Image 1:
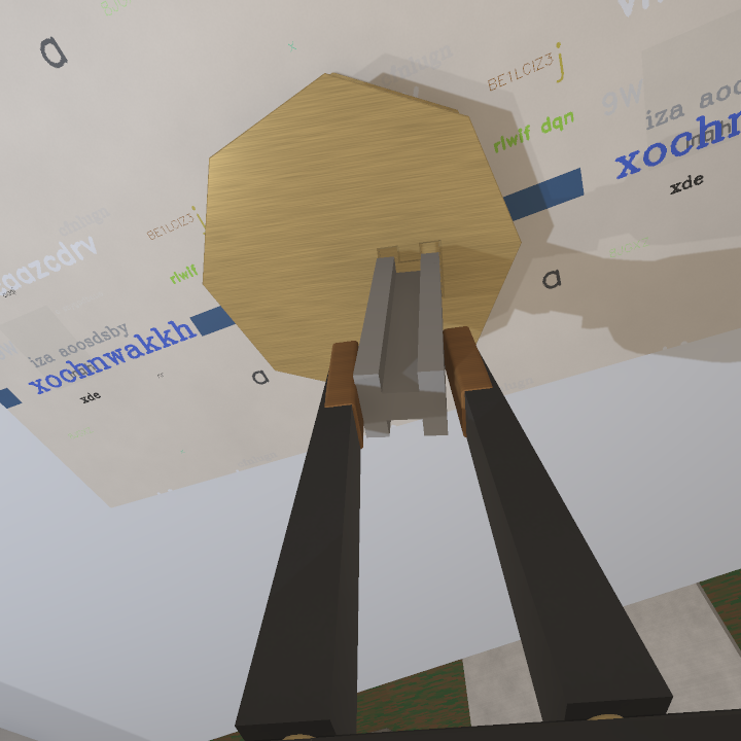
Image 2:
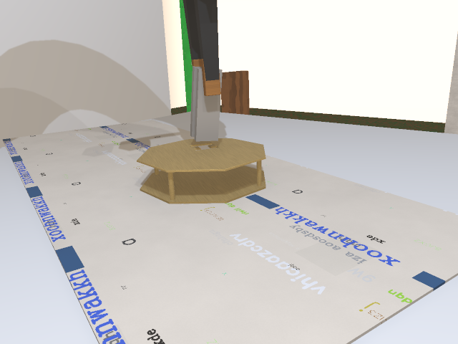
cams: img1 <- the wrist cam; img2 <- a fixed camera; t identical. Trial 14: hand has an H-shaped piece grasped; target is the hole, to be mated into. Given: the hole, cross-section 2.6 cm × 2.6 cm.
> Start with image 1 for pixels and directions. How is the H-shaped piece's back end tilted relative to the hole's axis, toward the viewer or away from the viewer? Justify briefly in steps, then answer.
If it were straight, the H-shaped piece would be seen about 23° from end-on
It's seen about 28° from end-on
Its back end leans 28 - 23 = 5° away from the viewer, so its leading end points toward the viewer
Answer: away

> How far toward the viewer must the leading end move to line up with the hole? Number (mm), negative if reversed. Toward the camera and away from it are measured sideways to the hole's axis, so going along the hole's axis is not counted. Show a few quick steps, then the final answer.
Image 1: leading end at (410, 283), hole at (411, 274)
Image 2: leading end at (203, 137), hole at (204, 146)
Let g be the gap along the axis, d the offset away from image 1's camera, and s the offset to the right in image 1
s ≈ -1.1 mm
In image 1 it looks 3.5 mm out along the axis: 0.37 g + 0.93 d + 0.01 s = 3.5
In image 2 it looks 9.6 mm out along the axis: 0.97 g + 0.07 d + 0.22 s = 9.6
Solving: g = 10.2 mm, d = -0.3 mm
Answer: -0.3

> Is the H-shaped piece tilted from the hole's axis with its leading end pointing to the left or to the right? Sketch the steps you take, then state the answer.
Leading end at (410, 283)
50 mm back along its center line: (405, 352)
If it were straight, that would be at (417, 341)
The difference has a component of 13.1 px to the left
At about 2.96 px/mm, that's 13.1 / 2.96 = 4.4 mm
Its back end leans asin(4.4 / 50) = 5° that way, so its leading end points to the right
Answer: right

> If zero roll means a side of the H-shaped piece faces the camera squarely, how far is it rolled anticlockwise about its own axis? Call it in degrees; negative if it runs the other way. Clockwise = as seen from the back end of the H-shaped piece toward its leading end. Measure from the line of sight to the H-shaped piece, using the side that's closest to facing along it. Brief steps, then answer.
Across its leading end, its midline runs from (380, 285) to (440, 280)
Square to the camera, that would run from (380, 281) to (440, 284)
So it's rolled about 9° anticlockwise
Answer: 9
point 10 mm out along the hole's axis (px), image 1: (413, 283)
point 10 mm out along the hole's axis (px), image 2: (203, 137)
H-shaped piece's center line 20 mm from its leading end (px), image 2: (204, 120)
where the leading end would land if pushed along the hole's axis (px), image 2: (204, 146)
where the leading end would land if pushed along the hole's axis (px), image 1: (409, 274)

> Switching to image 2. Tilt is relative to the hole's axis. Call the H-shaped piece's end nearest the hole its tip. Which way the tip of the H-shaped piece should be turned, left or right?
It should be turned to the right.

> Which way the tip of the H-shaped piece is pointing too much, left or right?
It points too much to the left.
